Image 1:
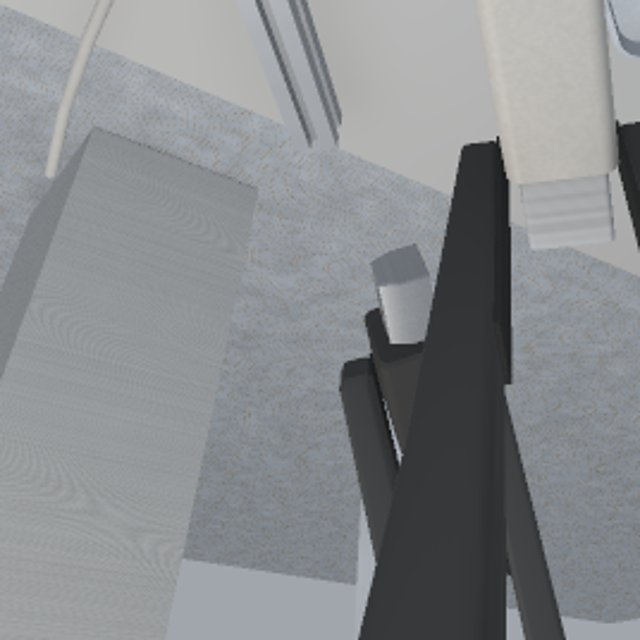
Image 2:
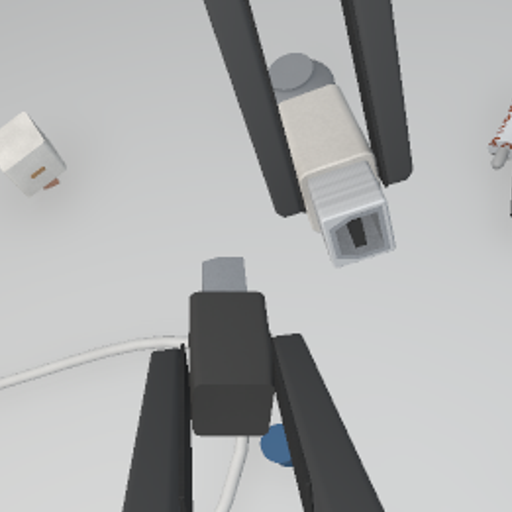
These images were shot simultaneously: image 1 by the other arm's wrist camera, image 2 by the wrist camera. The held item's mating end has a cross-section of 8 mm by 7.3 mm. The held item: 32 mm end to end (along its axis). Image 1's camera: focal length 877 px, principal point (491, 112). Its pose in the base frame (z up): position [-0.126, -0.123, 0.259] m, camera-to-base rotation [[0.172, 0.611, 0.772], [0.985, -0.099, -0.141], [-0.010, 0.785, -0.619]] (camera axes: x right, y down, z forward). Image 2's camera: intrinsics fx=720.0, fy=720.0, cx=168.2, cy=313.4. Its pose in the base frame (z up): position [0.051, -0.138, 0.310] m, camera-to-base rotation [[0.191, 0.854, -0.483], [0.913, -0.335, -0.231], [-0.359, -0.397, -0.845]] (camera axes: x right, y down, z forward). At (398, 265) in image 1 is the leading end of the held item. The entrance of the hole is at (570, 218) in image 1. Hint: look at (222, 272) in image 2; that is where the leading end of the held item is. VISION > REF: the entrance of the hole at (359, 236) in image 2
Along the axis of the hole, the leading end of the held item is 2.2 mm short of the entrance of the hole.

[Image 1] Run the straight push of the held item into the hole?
Not yet. Swing the held item's rear end 4° right, pivoting on its leading end. Roll it 20° counterclockwise, as seen from its rear end. Shift the held item 26 mm right. Then push it straight in.
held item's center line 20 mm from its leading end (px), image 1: (417, 362)
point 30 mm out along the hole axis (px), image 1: (589, 358)
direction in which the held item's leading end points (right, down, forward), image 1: [-0.09, -0.85, -0.51]
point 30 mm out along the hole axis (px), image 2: (409, 357)
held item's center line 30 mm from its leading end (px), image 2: (231, 398)
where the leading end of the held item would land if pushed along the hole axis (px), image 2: (220, 265)
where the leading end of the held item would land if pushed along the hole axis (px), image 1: (395, 254)
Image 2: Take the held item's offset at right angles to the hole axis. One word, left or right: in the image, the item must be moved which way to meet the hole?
right
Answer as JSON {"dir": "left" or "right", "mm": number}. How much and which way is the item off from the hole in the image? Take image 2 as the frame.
{"dir": "left", "mm": 26}
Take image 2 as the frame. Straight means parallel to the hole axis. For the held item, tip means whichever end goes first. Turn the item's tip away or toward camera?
toward
